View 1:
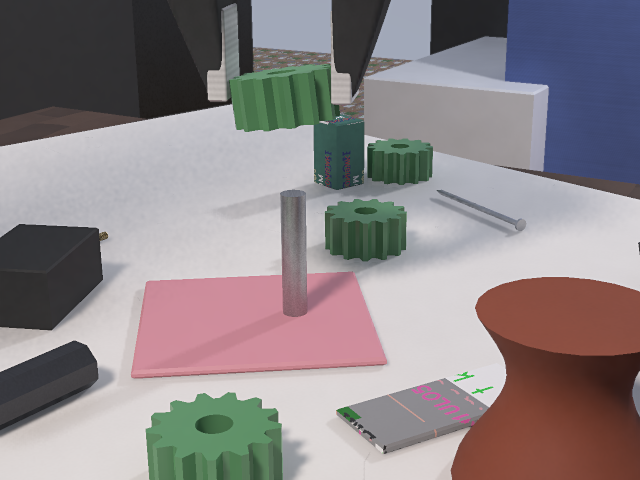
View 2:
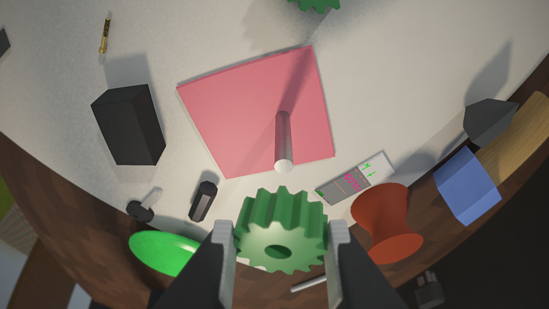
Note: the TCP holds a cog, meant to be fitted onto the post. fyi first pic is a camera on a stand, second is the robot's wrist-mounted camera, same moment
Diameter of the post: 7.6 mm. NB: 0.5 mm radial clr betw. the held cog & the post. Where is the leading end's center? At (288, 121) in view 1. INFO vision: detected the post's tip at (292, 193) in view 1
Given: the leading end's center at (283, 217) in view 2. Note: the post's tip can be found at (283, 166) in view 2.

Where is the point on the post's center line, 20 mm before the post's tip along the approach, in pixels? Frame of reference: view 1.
(291, 127)

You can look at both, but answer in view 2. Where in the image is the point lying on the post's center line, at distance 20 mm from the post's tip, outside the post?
(284, 206)

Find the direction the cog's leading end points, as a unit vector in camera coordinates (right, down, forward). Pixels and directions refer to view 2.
[0.14, -0.58, 0.80]

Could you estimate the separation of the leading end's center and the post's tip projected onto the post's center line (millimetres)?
22 mm

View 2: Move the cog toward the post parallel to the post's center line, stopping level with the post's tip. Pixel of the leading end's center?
(283, 172)

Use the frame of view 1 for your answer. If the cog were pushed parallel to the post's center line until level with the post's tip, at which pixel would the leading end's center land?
(289, 196)

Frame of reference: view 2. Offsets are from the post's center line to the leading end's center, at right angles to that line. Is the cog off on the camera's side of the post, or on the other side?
the other side

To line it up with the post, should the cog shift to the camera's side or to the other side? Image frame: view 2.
the camera's side

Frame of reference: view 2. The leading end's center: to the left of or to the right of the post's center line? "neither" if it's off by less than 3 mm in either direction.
neither

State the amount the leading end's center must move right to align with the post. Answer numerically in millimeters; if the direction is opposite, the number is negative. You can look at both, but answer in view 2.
0

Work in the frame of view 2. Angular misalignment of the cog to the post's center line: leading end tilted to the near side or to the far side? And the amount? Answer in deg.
far side, 4°

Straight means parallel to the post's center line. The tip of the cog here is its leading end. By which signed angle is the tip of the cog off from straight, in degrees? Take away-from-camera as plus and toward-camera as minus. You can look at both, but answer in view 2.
+4°

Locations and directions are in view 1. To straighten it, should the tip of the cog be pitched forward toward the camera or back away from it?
The tip should be pitched back away from the camera.
